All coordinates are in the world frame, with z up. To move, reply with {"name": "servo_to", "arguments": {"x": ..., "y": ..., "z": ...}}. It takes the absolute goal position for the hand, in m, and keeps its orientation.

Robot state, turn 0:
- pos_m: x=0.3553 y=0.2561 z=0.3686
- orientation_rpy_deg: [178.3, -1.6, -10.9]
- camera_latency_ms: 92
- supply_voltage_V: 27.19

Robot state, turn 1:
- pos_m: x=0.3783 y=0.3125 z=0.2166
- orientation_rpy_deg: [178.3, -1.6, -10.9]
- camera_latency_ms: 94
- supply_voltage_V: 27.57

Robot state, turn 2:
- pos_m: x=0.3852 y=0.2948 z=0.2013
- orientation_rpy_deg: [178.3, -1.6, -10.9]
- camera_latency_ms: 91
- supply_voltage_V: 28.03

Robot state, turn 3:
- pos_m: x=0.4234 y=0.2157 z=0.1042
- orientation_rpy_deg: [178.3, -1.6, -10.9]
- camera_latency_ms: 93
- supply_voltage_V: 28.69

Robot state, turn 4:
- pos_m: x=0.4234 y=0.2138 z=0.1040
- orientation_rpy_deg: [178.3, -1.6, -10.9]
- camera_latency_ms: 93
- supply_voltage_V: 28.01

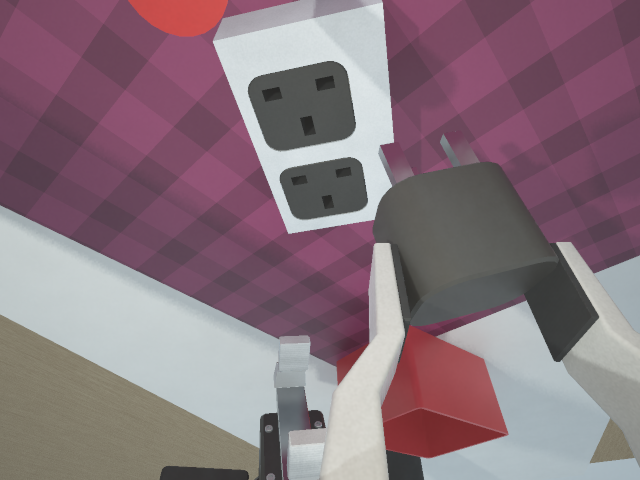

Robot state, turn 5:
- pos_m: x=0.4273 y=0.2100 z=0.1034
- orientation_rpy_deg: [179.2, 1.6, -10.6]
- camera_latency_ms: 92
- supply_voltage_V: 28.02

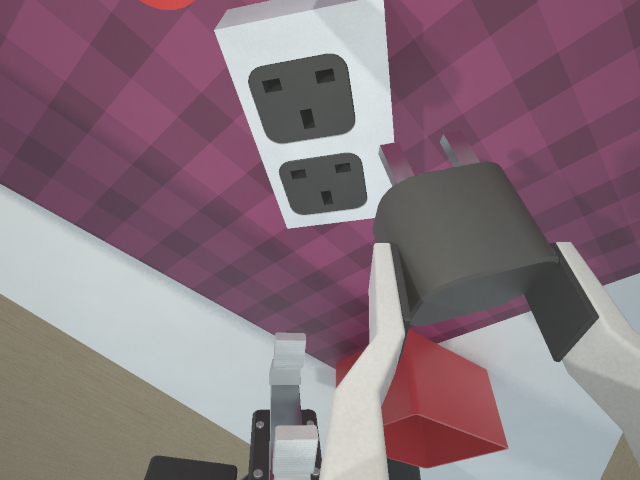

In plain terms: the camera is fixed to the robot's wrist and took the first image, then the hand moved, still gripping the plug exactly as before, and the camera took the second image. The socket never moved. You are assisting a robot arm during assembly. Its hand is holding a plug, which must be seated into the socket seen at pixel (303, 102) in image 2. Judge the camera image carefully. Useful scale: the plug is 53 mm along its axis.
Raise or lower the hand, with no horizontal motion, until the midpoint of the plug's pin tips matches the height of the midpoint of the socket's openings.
{"name": "servo_to", "arguments": {"x": 0.4273, "y": 0.2100, "z": 0.0637}}
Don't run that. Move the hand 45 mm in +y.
{"name": "servo_to", "arguments": {"x": 0.4273, "y": 0.2550, "z": 0.1034}}
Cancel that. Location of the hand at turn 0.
x=0.3553 y=0.2561 z=0.3686
